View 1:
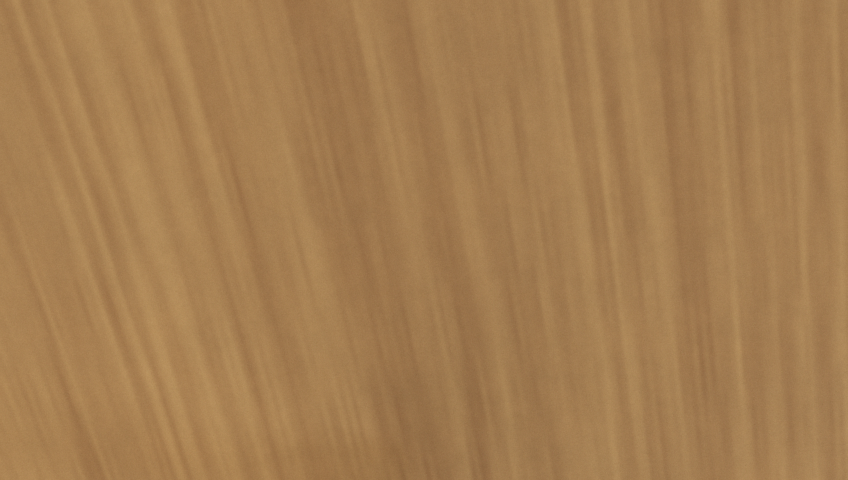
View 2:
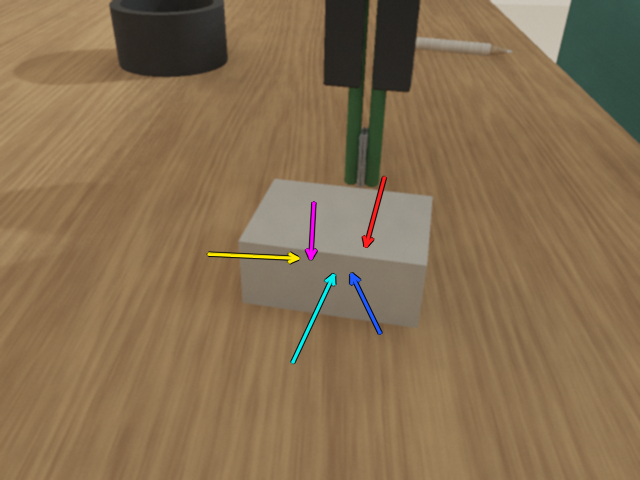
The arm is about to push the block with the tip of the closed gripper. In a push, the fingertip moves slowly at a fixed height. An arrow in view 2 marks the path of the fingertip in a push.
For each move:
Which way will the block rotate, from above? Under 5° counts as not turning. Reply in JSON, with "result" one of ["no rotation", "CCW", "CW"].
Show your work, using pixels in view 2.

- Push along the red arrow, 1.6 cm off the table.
Center of mass: [340, 247]
Path: [384, 177] to [366, 245]
Looking along the push, its line passes 1.0 cm left of the center of mass.
Pushing on the left turns it clockwise.
Answer: {"result": "CW"}
